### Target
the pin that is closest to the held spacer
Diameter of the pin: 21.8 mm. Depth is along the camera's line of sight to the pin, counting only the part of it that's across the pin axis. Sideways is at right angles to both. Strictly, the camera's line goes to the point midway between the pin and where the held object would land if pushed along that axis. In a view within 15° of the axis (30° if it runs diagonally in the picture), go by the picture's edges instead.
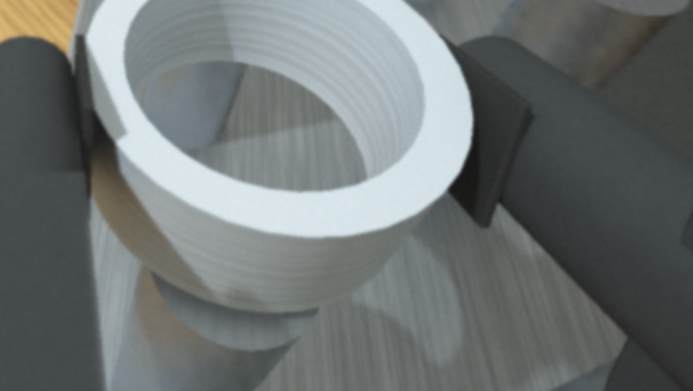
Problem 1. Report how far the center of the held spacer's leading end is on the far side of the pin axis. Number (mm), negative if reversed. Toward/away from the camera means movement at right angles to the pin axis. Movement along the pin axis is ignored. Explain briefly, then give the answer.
Leading end at [237, 153], pin at [233, 257]
Gap along the axis ≈ 2.1 mm
Pushed straight on, it lands at [234, 161]
Its miss has a component of 86.1 px away from the camera
Scale that way ≈ 6.44 px/mm
Offset = 86.1 / 6.44 = 13.4 mm
Answer: +13.4
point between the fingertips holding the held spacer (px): [249, 89]
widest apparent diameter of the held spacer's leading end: 334 px
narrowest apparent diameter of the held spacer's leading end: 259 px
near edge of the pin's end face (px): [201, 335]
